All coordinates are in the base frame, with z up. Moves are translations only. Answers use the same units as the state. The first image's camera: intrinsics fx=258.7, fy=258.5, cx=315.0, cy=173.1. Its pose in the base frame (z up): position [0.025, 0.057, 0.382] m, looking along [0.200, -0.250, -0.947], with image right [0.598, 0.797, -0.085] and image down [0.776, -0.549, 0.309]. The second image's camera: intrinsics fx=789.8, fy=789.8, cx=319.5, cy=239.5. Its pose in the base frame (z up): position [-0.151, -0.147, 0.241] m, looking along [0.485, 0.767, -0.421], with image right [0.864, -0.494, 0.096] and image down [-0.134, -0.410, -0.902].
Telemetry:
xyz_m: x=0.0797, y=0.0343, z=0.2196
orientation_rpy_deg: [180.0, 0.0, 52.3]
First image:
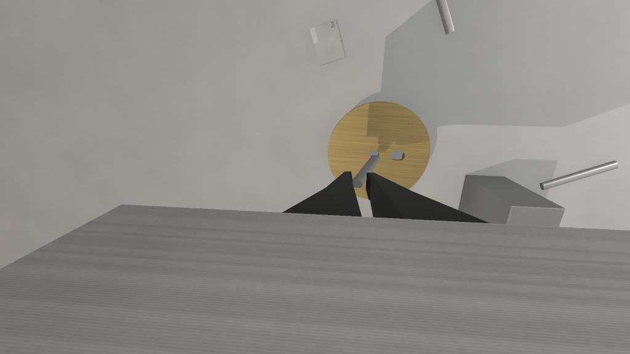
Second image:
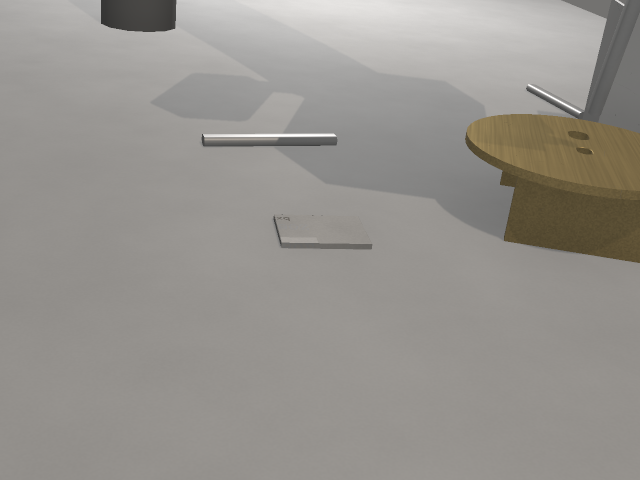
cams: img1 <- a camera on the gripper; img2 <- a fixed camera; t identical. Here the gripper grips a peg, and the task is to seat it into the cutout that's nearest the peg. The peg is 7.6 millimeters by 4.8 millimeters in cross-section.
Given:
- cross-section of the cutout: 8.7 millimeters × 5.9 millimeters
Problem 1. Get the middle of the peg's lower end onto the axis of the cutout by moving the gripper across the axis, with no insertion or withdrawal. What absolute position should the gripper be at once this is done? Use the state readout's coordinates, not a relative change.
x=0.0803, y=0.0346, z=0.2196
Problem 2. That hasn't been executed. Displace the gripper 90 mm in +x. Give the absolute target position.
x=0.1697, y=0.0343, z=0.2196
